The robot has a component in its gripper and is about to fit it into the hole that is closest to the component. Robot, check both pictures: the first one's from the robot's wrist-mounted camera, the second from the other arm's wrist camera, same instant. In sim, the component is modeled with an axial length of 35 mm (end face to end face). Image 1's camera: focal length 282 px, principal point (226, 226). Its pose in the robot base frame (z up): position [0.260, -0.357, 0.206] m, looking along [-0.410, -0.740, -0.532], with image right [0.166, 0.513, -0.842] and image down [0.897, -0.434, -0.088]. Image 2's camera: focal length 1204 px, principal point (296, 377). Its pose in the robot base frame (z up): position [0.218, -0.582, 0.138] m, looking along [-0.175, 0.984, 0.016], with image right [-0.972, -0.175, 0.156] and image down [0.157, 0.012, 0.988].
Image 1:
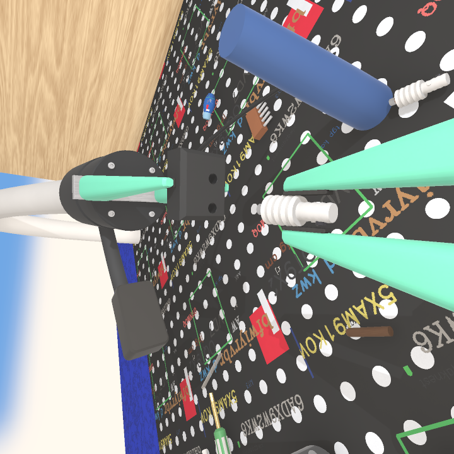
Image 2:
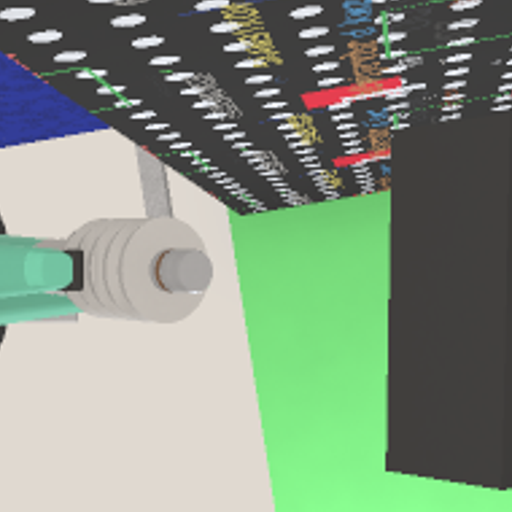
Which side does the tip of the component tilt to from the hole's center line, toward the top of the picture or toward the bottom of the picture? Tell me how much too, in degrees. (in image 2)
Down, 1.8 degrees

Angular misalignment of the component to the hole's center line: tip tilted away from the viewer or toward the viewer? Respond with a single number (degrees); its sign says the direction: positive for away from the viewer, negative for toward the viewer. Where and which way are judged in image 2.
1.4
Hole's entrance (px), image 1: (212, 208)
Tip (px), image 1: (260, 209)
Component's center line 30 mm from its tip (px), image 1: (320, 212)
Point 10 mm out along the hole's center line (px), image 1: (223, 208)
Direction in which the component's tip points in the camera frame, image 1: [-0.67, -0.09, 0.74]
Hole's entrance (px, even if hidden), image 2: (423, 255)
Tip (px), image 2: (196, 271)
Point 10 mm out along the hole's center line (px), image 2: (351, 257)
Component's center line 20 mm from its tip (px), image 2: (104, 268)
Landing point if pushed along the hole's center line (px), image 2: (422, 267)
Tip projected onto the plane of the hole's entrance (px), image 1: (210, 208)
